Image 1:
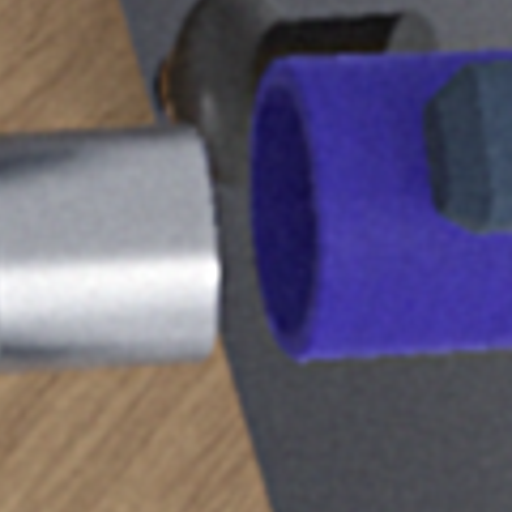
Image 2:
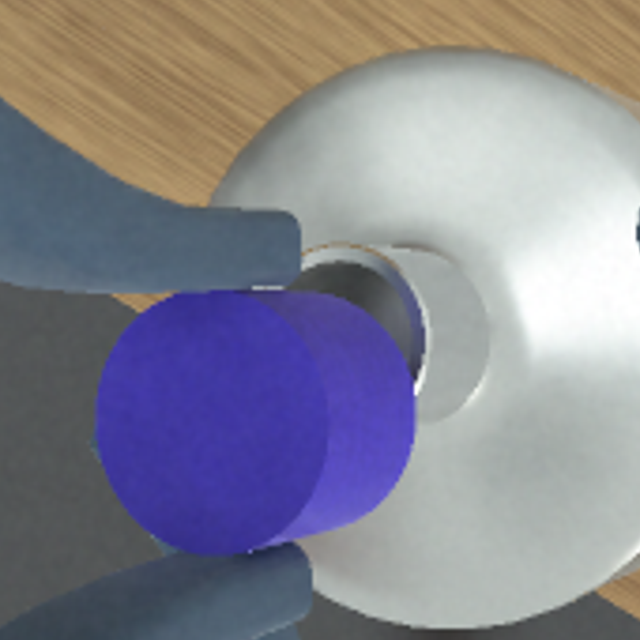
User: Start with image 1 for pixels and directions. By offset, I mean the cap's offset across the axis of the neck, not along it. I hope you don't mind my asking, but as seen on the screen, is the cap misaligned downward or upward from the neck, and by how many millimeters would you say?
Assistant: Upward, 2 mm

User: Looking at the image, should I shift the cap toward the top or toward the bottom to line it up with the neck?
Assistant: Shift it toward the bottom of the image.

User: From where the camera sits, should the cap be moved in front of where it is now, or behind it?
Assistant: behind

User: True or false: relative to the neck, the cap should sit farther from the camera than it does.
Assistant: True
